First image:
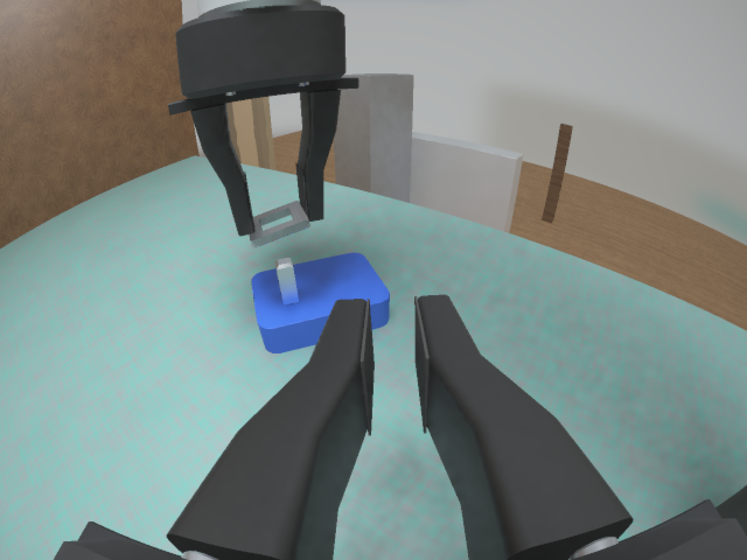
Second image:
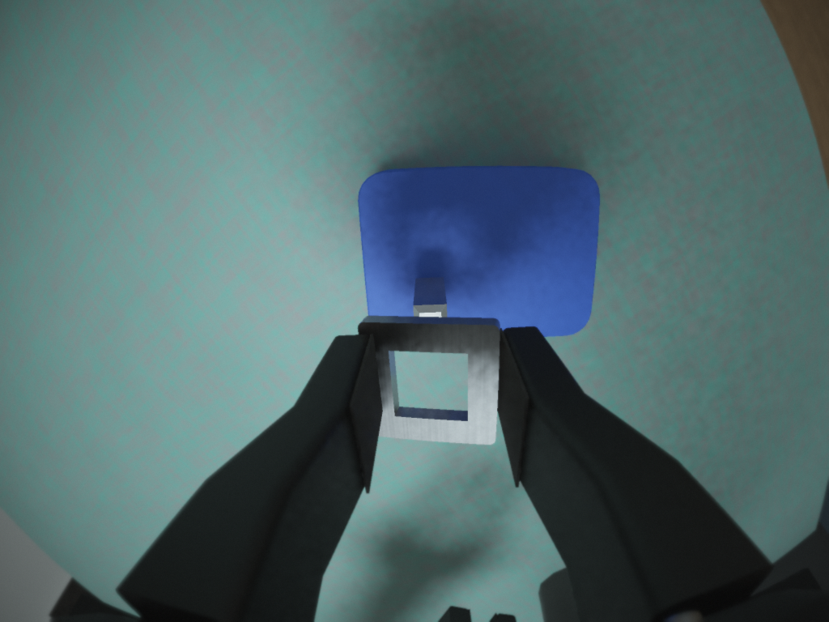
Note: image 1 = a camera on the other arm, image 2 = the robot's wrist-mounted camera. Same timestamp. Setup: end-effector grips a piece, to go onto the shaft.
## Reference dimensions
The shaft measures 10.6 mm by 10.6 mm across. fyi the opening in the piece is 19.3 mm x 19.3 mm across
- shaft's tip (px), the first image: (283, 261)
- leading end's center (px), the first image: (278, 226)
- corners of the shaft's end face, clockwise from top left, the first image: (277, 259), (287, 257), (289, 262), (278, 265)
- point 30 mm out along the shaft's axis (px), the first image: (276, 218)
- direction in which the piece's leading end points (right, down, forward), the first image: [0.19, 0.78, 0.60]
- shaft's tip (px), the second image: (430, 322)
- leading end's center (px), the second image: (432, 377)
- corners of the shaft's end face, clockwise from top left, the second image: (419, 313), (441, 312), (441, 332), (420, 333)
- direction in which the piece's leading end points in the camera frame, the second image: [0.21, -0.34, 0.92]
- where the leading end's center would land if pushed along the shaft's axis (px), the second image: (431, 334)
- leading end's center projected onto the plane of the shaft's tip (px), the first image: (284, 264)
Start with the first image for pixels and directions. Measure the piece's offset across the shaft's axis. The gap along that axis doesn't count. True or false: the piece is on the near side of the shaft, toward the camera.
True
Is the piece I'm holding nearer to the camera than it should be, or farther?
It's nearer than it should be.
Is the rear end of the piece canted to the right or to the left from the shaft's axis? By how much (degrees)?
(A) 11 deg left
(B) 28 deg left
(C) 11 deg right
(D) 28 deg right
A
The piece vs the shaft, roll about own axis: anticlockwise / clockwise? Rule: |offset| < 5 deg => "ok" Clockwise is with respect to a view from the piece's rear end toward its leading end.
ok
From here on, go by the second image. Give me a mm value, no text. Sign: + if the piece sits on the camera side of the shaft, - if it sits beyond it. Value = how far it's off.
-3.9
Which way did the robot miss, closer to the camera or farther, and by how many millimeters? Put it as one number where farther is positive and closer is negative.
+3.9 mm
